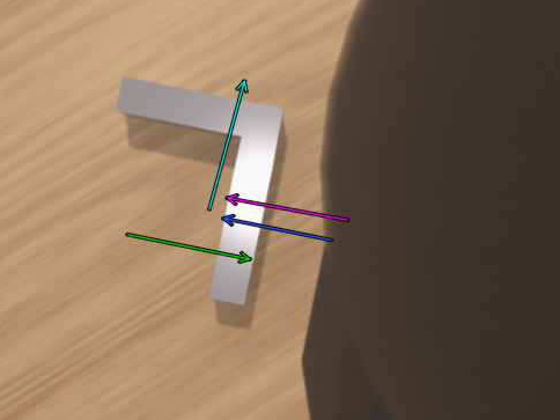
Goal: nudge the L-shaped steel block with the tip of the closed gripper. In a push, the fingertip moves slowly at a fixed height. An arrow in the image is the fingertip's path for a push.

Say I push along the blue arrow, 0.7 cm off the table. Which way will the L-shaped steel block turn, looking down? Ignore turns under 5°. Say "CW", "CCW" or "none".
CW
